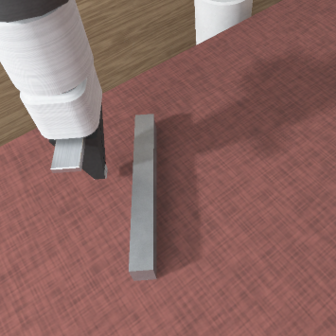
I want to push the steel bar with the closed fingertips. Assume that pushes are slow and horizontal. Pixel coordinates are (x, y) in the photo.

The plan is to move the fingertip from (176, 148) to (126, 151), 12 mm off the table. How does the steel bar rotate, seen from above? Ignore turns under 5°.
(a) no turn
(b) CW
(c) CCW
c
